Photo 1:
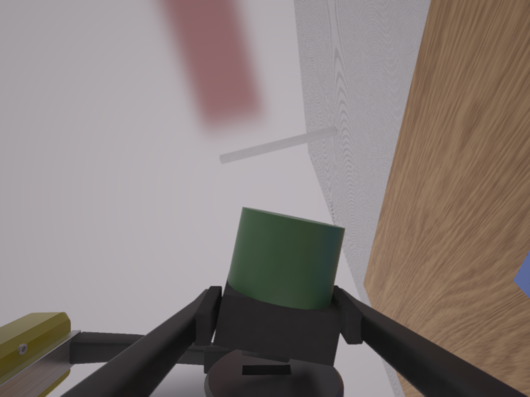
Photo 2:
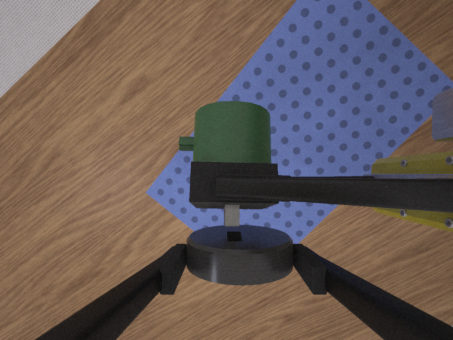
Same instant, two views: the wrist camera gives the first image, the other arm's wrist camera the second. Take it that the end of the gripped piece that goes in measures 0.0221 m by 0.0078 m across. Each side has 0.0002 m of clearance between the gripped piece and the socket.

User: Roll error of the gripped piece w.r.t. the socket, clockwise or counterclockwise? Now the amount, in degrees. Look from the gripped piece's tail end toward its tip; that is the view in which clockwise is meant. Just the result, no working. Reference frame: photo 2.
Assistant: 2 degrees counterclockwise
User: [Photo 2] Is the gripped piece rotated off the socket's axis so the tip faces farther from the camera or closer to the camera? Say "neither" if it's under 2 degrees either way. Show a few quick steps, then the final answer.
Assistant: If it were straight, the gripped piece would be seen about 78° from end-on
It's seen about 90° from end-on
Its tail end leans 90 - 78 = 12° farther from the camera, so its tip points closer to the camera
=> closer
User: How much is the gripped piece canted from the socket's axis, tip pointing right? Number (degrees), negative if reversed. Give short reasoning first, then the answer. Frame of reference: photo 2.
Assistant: Tip at (231, 226)
50 mm back along its center line: (231, 143)
If it were straight, that would be at (231, 139)
The difference has a component of 0.8 px right
At about 1.67 px/mm, that's 0.8 / 1.67 = 0.5 mm
Its tail end leans asin(0.5 / 50) = 1° that way, so its tip points left
=> -1
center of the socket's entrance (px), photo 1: (266, 369)
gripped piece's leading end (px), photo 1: (264, 354)
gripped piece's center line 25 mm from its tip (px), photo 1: (275, 302)
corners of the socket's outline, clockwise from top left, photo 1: (242, 365), (290, 364), (292, 374), (241, 375)
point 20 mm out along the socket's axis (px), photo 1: (266, 325)
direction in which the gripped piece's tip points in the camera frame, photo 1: [-0.20, 0.98, -0.02]
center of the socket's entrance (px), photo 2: (234, 236)
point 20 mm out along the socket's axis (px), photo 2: (234, 201)
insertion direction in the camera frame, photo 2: [0.00, 1.00, -0.02]
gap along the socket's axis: 5.9 mm
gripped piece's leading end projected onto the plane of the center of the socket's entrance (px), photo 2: (231, 236)
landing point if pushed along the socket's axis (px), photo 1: (264, 367)
